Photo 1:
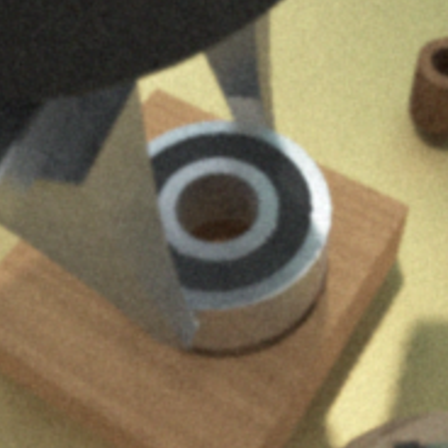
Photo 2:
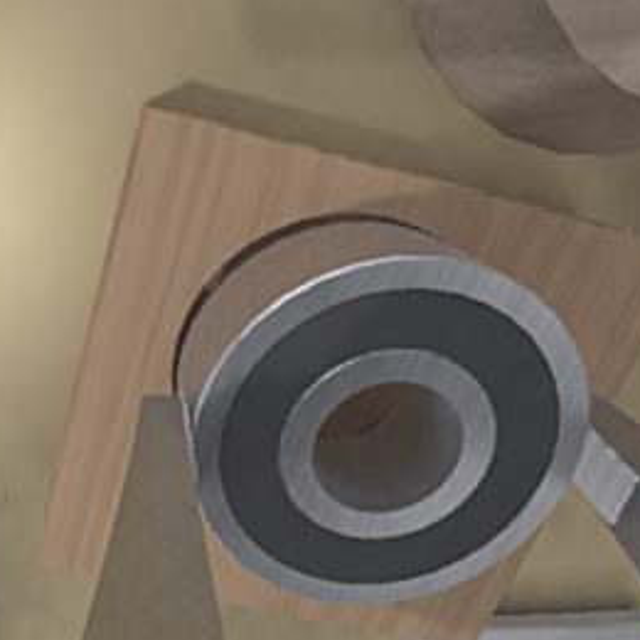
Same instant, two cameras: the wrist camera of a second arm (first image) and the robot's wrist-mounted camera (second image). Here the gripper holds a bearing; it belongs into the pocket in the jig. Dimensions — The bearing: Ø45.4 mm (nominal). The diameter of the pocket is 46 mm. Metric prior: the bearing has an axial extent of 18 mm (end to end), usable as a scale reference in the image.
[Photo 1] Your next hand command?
It's lined up and straight, so guide it straight in.
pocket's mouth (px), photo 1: (224, 261)
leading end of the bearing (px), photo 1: (222, 252)
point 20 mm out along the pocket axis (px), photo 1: (218, 212)
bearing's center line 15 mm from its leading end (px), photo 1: (218, 214)
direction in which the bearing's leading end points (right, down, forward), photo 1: [0.06, 0.57, 0.82]
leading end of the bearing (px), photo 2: (339, 385)
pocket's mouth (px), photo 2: (330, 372)
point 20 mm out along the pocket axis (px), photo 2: (380, 439)
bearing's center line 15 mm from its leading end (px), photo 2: (378, 437)
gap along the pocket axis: 4.2 mm
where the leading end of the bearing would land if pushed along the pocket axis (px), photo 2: (330, 373)
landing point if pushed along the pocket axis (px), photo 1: (223, 262)
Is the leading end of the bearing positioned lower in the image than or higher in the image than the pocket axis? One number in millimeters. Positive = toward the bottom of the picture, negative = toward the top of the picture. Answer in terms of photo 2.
0.1
